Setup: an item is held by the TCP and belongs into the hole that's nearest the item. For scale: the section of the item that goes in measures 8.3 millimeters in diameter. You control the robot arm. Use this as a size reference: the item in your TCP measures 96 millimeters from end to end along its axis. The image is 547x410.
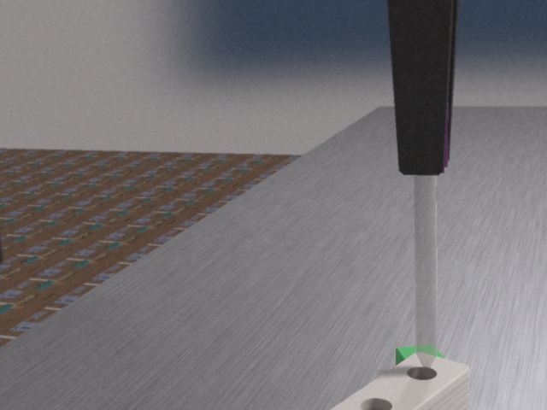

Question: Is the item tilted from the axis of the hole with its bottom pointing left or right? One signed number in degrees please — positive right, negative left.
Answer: 0
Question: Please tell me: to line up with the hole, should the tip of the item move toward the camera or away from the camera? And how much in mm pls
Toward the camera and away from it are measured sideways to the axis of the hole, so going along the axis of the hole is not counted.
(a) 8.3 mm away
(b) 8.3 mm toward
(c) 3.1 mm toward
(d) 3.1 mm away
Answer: c
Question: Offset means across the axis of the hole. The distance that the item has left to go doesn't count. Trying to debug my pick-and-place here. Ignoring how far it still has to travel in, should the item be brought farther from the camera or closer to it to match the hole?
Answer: Closer
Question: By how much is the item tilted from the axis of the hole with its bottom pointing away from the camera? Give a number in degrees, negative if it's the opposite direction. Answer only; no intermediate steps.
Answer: 2
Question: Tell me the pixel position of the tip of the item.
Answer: (426, 369)
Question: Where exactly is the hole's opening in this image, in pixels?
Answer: (422, 373)
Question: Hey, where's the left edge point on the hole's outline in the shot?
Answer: (406, 372)
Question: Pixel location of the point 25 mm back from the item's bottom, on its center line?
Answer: (426, 311)
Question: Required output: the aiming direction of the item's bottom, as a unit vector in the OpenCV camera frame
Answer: [0.06, 0.96, 0.29]
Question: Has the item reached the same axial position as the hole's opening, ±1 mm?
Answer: yes
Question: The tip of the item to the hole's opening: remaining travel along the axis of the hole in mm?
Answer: 0.2 mm
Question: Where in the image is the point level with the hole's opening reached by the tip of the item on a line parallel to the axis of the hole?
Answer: (426, 369)
